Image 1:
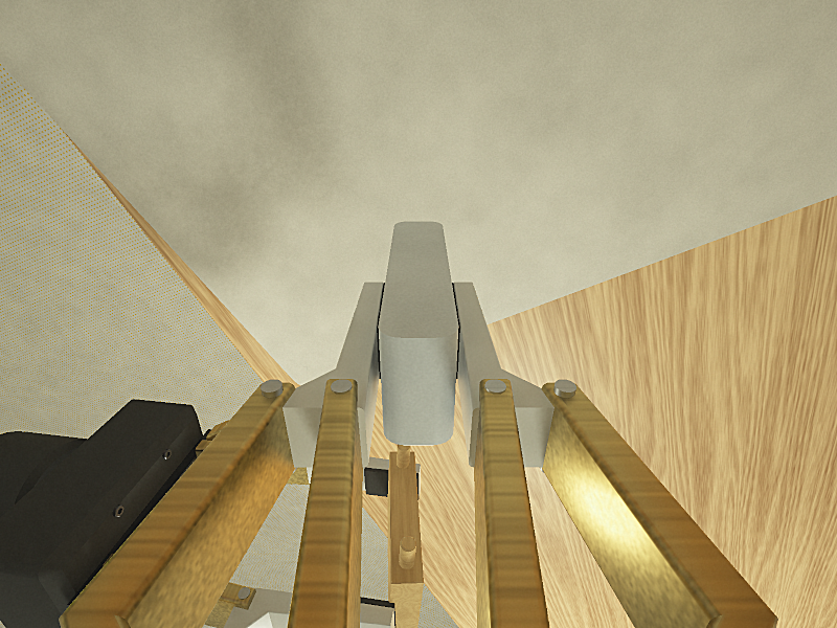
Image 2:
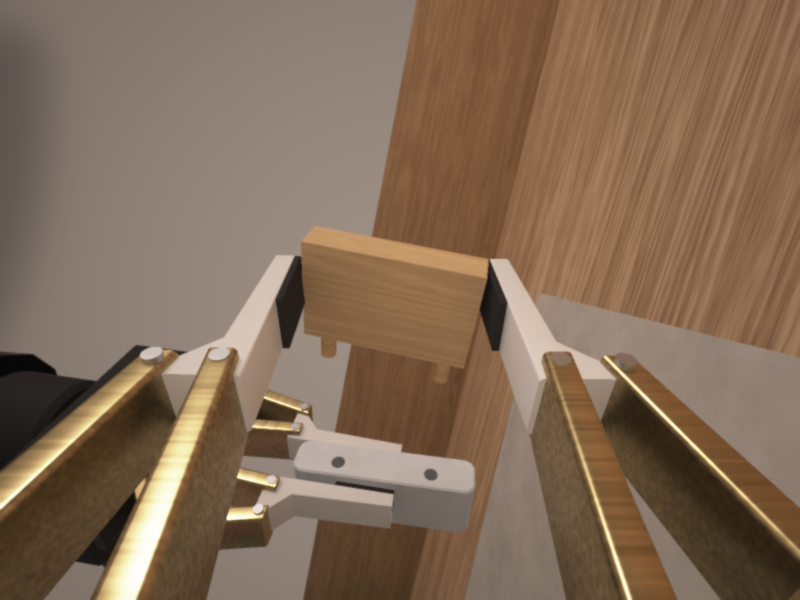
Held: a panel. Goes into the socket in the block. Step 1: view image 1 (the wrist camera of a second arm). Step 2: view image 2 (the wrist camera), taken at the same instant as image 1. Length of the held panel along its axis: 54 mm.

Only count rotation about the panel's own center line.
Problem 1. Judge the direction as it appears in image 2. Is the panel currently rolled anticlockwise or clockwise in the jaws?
clockwise

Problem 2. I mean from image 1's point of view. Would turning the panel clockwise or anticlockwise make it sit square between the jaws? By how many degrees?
clockwise, 12 degrees
